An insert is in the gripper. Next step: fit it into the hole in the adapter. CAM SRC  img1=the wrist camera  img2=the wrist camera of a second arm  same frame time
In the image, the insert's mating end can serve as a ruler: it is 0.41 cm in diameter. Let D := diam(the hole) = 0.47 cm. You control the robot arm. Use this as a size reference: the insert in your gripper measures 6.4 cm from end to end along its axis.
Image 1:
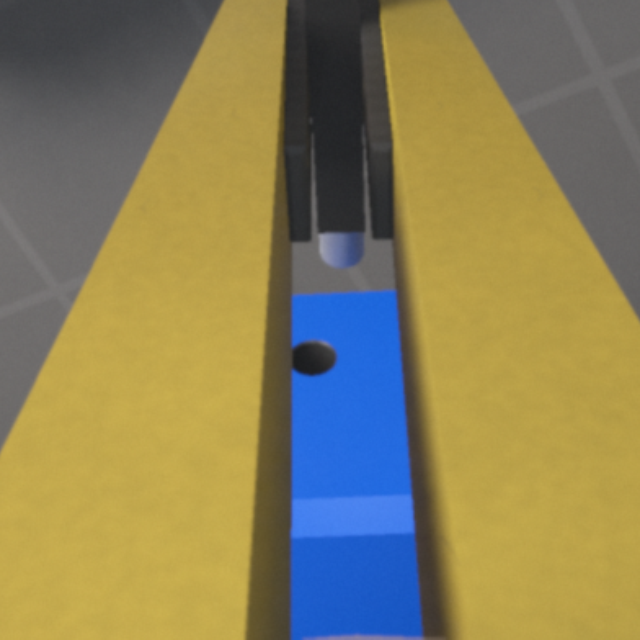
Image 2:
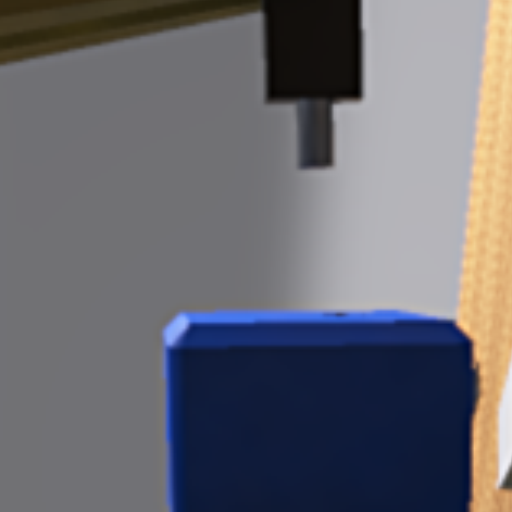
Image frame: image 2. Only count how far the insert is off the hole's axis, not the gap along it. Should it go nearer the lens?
No
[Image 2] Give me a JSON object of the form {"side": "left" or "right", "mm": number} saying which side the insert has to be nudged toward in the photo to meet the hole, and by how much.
{"side": "right", "mm": 2.4}
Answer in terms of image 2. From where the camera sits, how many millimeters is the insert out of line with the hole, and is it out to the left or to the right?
2.4 mm, to the left
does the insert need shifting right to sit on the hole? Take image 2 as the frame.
yes
